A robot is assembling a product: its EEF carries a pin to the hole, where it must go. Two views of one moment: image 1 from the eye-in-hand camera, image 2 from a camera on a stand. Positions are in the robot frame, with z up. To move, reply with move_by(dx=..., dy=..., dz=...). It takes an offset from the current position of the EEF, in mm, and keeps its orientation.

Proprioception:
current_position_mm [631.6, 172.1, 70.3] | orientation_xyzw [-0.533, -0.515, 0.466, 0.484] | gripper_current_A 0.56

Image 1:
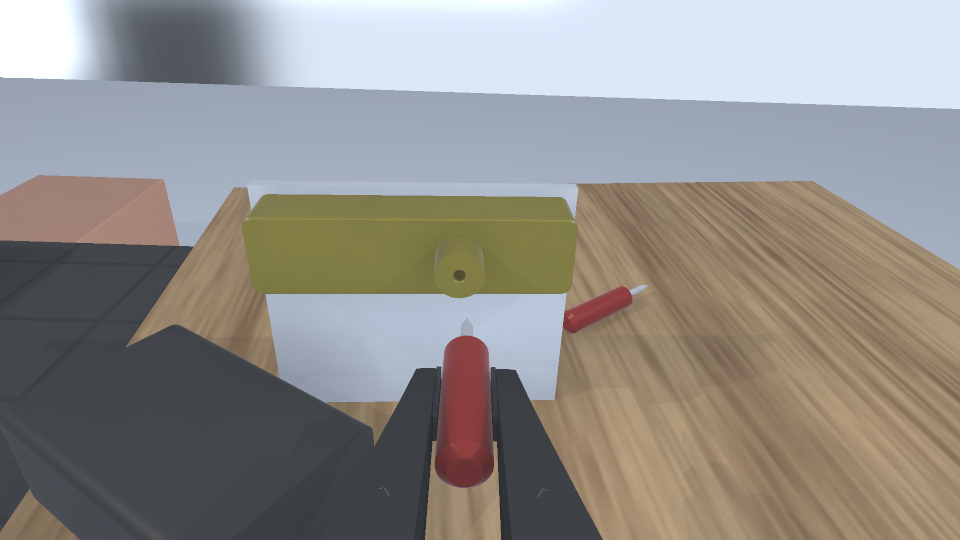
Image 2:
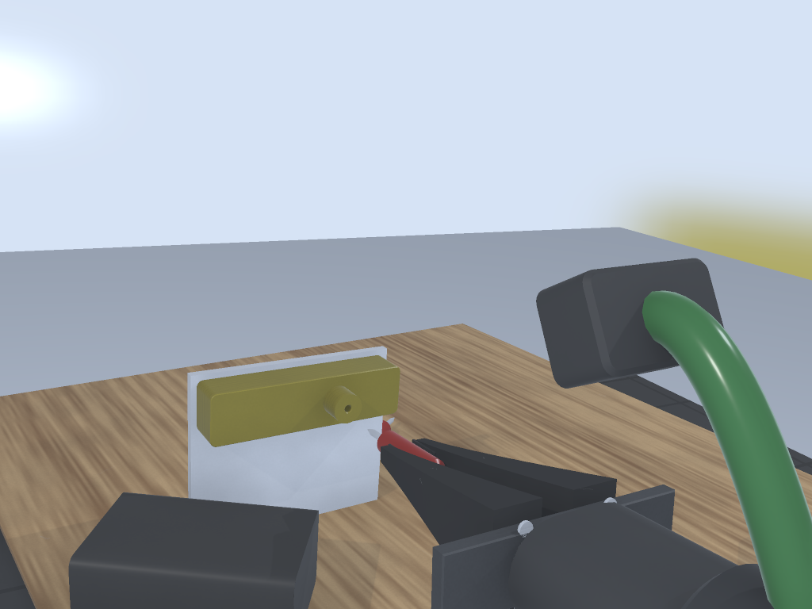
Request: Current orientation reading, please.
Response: [-0.533, -0.515, 0.466, 0.484]
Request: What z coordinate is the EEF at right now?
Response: 70.3 mm
